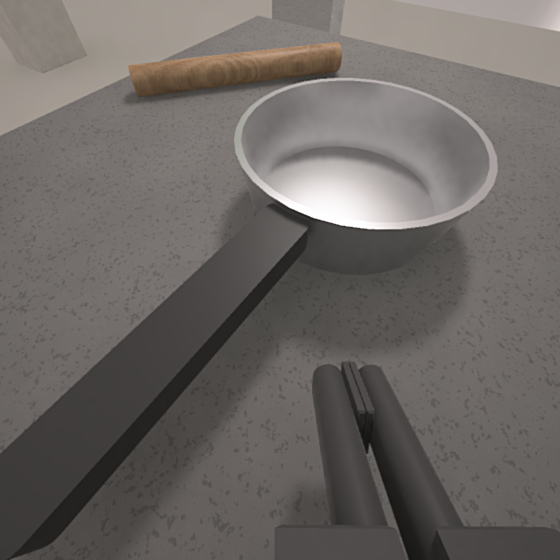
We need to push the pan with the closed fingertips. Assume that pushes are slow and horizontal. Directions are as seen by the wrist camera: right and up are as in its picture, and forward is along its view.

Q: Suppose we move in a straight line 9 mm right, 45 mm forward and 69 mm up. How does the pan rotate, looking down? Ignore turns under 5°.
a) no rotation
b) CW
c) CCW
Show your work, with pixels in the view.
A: The push goes from (346, 379) to (342, 203).
In the view, it goes mostly up.
The center of mass is at (341, 189). Projected to the push's height, it's at (346, 165).
The push's line passes through the center of mass.
Pushing up, through the center of mass, slides it with almost no turn.
Answer: a
